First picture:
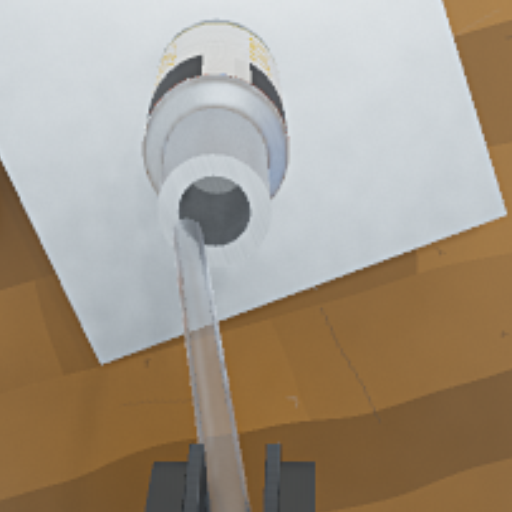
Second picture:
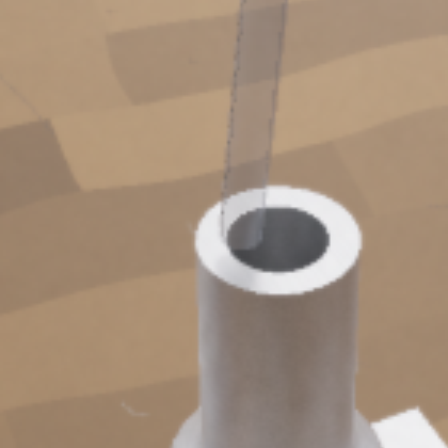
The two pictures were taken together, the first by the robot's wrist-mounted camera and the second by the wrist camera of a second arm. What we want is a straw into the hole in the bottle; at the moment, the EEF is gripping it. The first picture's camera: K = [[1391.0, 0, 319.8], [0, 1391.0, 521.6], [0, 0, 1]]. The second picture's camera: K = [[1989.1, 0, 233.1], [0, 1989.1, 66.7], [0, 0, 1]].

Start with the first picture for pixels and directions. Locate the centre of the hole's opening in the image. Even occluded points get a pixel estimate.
(214, 211)

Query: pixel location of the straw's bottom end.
(187, 233)

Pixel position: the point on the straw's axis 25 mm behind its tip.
(196, 296)

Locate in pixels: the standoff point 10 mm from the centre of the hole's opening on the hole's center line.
(214, 230)

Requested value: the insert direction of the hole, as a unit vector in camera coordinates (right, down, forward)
[-0.06, -0.49, 0.87]

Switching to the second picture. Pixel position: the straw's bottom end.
(240, 234)

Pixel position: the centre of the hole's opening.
(278, 238)

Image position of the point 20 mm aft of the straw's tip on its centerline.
(254, 92)

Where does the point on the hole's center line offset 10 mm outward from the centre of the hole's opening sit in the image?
(278, 167)

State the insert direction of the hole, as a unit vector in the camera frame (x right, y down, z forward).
[0.01, 0.82, 0.58]

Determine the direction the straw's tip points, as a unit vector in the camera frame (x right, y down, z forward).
[-0.07, 0.78, 0.62]

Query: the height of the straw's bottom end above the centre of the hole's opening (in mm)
3.0

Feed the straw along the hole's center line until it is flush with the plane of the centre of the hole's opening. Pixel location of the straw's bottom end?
(240, 255)

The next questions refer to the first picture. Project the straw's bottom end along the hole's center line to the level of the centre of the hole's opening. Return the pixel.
(187, 227)

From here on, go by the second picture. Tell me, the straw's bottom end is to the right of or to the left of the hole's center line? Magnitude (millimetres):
4.2 mm left

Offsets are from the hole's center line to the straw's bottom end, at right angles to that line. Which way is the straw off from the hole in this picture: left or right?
left

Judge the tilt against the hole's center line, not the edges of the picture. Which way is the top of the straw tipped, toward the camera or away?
toward

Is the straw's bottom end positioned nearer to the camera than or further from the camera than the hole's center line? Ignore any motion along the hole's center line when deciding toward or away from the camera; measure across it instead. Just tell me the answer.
Nearer

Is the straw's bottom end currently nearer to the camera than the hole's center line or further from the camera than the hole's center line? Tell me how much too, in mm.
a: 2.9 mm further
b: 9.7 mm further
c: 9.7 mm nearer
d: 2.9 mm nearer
d
